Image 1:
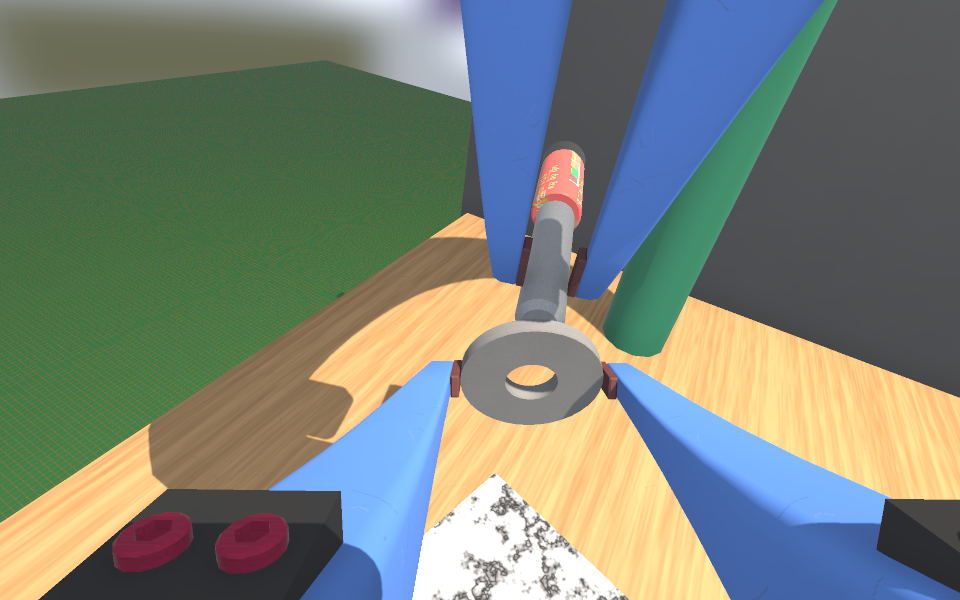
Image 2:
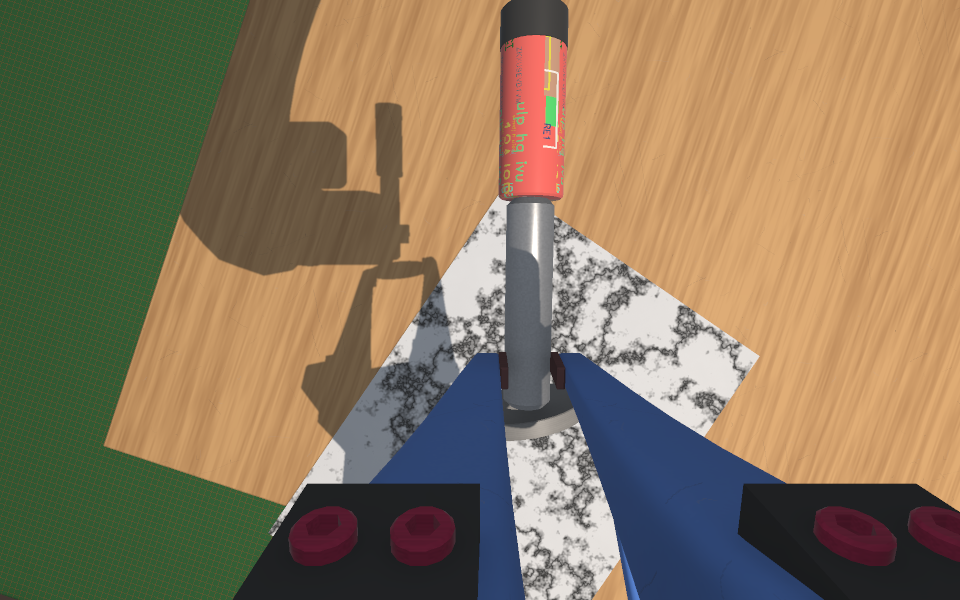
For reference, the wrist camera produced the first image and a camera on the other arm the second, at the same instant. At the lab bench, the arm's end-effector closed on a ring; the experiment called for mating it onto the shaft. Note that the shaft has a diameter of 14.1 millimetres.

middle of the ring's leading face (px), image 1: (530, 369)
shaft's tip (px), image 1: (539, 323)
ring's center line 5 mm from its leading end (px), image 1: (531, 382)
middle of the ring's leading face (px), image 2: (524, 401)
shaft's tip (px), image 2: (526, 404)
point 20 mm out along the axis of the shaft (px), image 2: (525, 467)
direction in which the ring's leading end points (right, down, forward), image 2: [-0.17, -0.98, -0.07]
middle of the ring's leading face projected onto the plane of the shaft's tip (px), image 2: (524, 391)
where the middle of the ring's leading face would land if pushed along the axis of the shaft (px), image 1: (531, 360)
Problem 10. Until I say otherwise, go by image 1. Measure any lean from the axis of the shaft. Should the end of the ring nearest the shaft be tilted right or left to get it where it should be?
right
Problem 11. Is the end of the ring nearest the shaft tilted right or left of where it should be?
left
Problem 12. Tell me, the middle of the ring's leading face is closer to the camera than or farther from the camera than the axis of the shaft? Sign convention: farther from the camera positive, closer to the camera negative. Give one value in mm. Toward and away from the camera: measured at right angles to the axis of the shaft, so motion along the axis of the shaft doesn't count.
14.8
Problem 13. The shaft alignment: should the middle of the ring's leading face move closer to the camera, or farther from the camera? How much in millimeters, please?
14.8 mm closer
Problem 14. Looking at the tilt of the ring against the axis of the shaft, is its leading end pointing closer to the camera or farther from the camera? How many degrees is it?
0.4 deg closer
